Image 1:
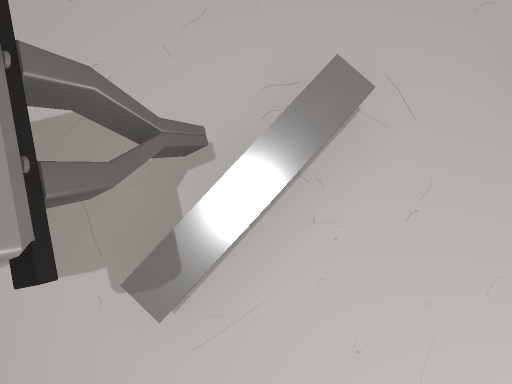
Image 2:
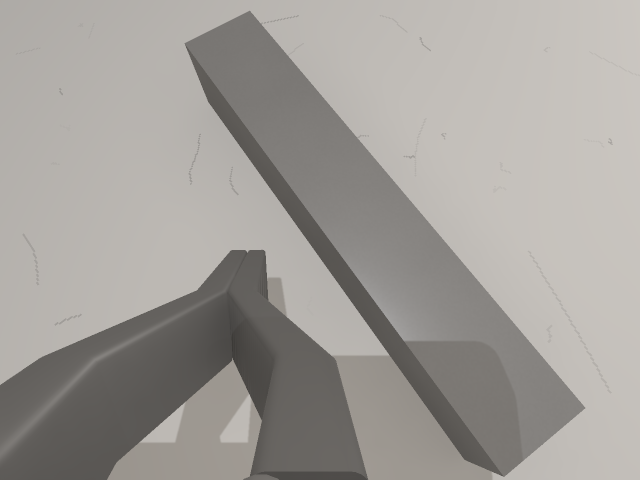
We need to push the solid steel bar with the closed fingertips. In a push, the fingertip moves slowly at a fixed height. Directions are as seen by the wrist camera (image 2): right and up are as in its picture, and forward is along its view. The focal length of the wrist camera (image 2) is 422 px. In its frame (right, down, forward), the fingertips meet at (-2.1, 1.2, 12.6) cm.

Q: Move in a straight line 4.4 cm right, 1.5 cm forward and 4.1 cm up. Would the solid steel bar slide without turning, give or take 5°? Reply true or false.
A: false

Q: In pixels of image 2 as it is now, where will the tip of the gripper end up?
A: (387, 153)
